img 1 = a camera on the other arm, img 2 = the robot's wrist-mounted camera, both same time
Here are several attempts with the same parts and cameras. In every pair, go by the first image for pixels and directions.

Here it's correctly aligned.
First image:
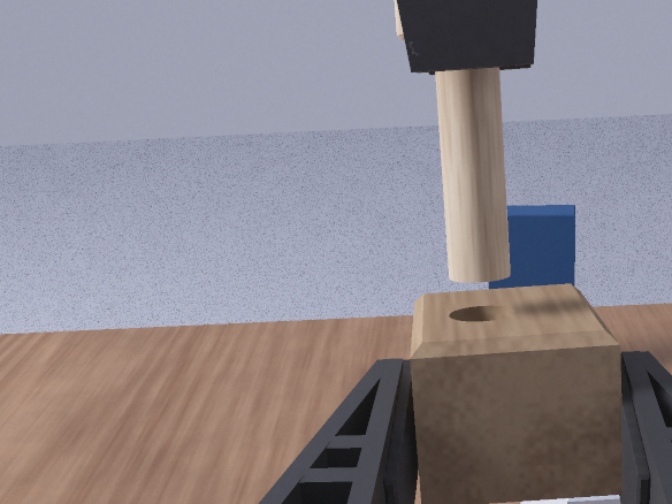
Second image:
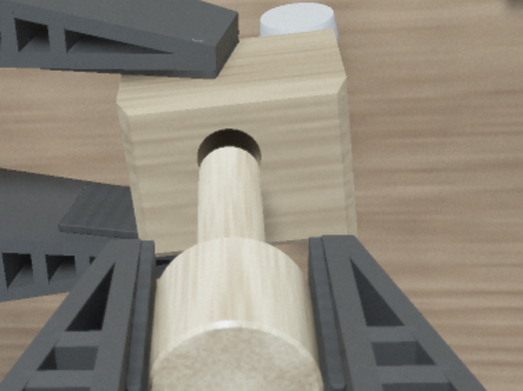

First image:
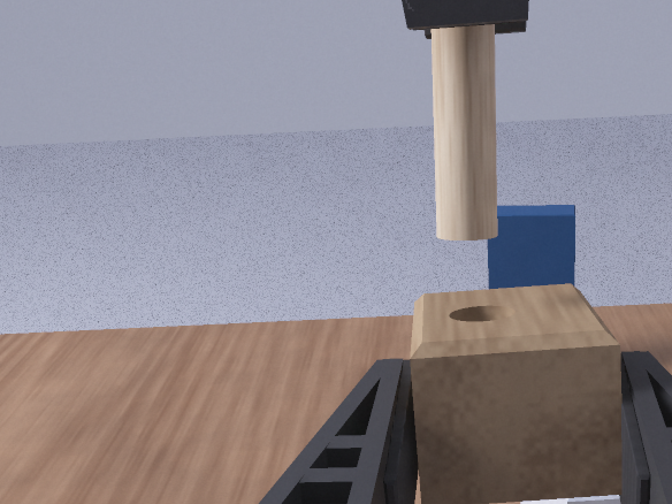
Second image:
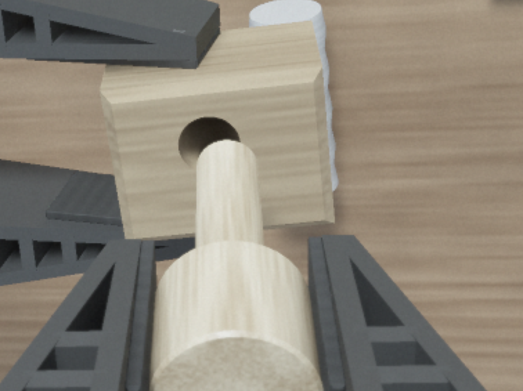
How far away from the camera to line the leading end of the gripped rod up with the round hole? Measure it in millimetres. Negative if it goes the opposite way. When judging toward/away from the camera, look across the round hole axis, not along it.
-2.9
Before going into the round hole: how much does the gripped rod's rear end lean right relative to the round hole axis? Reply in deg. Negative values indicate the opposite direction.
2
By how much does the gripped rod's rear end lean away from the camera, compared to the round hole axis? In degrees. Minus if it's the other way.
0
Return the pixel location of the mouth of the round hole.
(482,313)

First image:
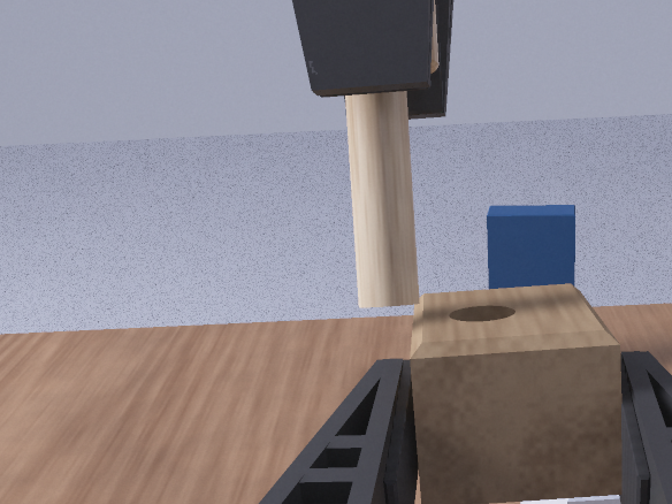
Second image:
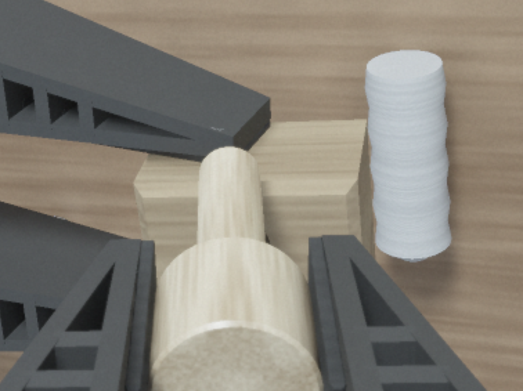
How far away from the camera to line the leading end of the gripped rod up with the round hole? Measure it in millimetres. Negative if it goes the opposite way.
-0.5
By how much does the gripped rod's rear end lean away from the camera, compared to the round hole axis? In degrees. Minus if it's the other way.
10
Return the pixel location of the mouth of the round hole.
(482,313)

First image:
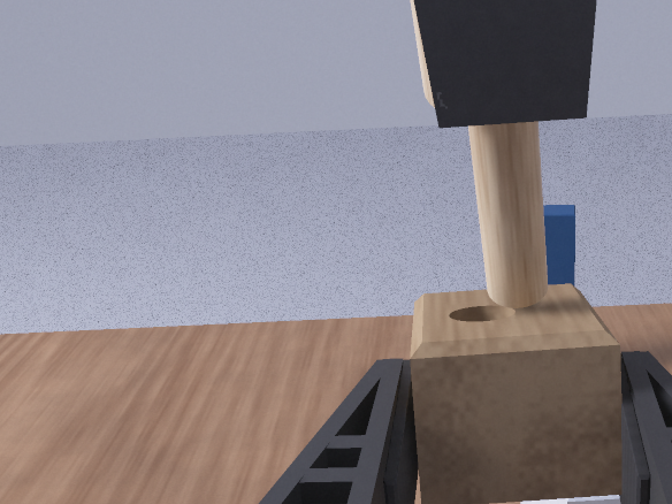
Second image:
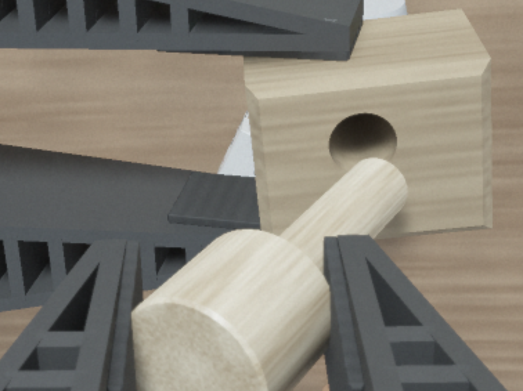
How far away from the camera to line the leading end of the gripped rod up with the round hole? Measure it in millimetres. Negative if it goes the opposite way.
-1.9
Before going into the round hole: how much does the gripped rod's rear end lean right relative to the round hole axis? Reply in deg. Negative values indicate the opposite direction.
-2
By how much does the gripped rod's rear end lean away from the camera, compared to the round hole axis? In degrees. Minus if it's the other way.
-30
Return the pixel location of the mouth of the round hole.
(482,313)

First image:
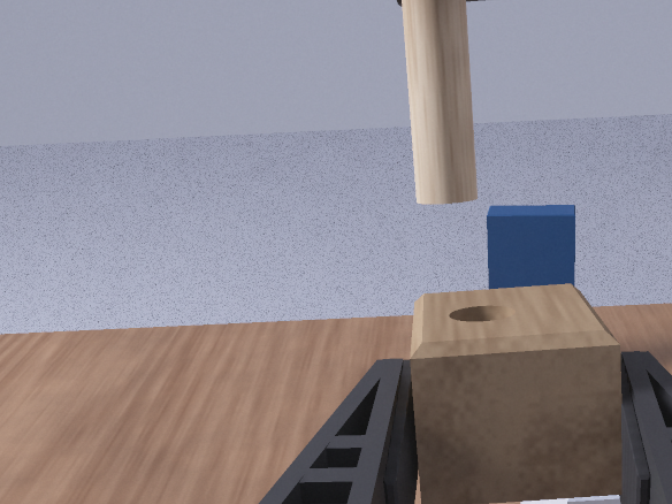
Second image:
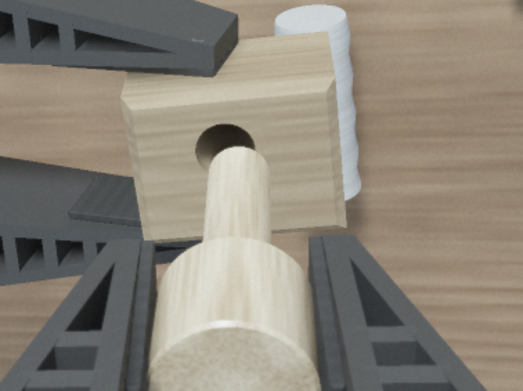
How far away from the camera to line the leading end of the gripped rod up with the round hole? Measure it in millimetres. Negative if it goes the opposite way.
-2.9
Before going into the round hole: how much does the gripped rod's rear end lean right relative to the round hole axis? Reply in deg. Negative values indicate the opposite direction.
0
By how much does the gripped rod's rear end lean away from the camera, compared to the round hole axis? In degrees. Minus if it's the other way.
0
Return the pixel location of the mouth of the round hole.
(482,313)
